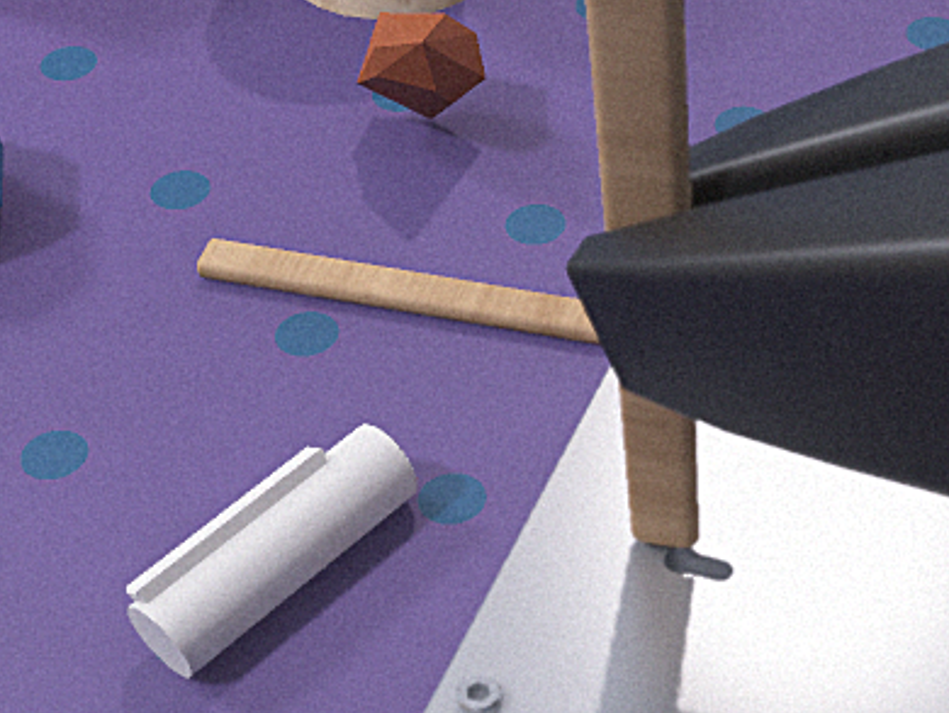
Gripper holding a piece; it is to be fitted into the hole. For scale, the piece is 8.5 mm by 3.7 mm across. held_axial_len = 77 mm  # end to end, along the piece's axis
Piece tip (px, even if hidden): (665, 536)
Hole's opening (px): (699, 565)
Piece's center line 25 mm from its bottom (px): (656, 375)
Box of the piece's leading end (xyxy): [635, 525, 696, 547]
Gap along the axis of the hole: 1.1 mm
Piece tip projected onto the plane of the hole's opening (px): (666, 542)
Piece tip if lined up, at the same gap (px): (699, 559)
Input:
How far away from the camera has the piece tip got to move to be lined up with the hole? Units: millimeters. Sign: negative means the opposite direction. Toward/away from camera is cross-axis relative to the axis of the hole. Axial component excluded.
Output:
-3.7
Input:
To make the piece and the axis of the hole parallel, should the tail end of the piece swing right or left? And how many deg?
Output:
1 deg right
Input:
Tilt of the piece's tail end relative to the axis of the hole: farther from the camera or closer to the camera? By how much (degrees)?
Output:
0 deg
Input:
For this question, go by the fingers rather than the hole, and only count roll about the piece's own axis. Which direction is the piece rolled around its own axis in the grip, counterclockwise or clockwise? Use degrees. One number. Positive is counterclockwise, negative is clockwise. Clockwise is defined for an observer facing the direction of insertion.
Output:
+12
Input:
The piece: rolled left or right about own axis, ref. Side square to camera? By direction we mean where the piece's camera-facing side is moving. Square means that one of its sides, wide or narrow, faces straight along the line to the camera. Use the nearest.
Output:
Left
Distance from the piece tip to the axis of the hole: 5.3 mm
